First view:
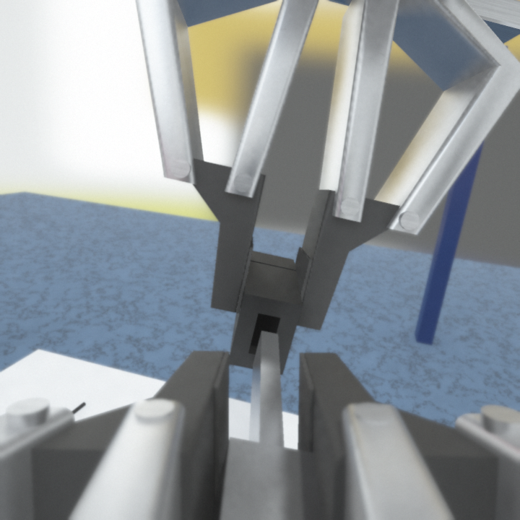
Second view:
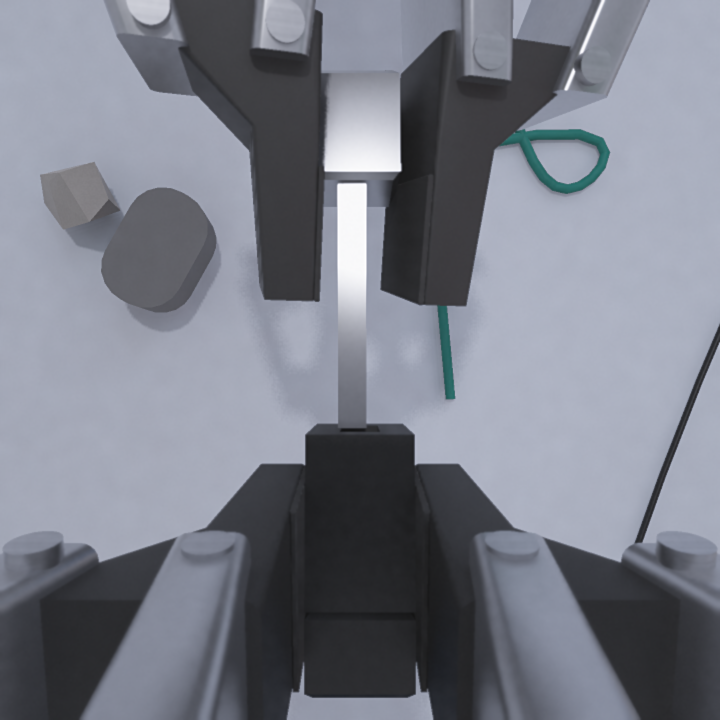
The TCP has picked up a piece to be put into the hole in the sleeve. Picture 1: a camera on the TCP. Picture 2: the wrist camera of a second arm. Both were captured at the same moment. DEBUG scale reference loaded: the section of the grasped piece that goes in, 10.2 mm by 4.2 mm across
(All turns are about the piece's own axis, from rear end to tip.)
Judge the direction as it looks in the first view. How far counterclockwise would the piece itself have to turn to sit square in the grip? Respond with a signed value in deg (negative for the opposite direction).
12

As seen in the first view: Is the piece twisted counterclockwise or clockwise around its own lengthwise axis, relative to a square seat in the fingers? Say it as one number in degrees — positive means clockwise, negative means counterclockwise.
12
